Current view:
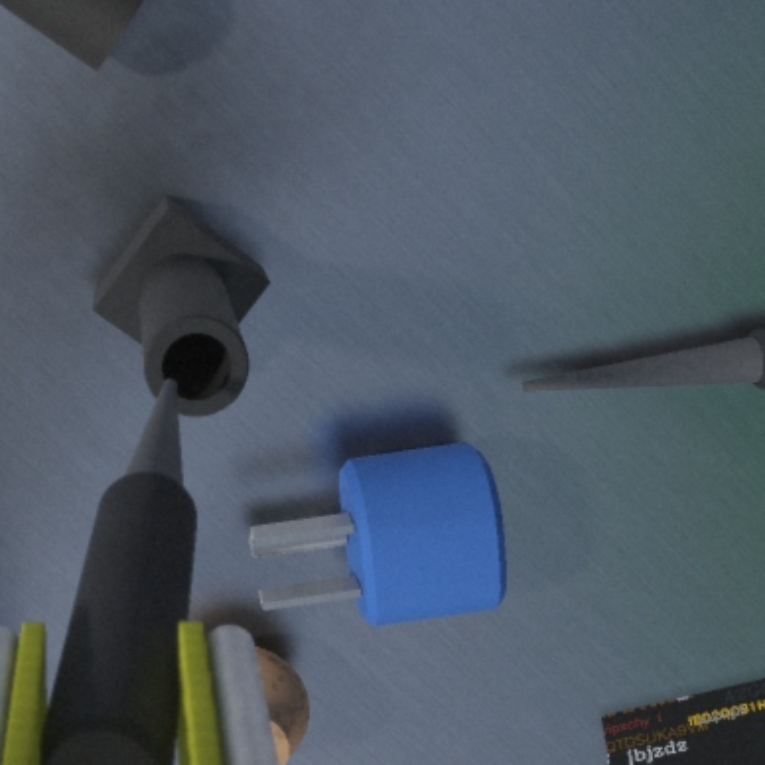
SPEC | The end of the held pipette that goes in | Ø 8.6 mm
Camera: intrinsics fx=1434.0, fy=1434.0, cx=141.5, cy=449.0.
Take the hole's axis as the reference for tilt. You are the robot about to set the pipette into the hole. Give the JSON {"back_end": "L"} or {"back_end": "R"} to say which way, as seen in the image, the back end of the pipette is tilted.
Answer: {"back_end": "L"}

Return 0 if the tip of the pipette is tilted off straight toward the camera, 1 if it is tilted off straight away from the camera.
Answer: 0

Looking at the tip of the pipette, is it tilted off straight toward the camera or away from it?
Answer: Toward

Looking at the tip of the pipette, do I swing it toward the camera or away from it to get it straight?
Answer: Away

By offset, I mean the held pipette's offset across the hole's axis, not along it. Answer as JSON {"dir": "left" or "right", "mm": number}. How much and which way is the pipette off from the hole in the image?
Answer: {"dir": "left", "mm": 4}

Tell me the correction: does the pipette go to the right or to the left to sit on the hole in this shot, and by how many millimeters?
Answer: To the right, 4 millimeters

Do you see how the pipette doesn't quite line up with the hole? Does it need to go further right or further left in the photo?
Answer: It needs to go further right.
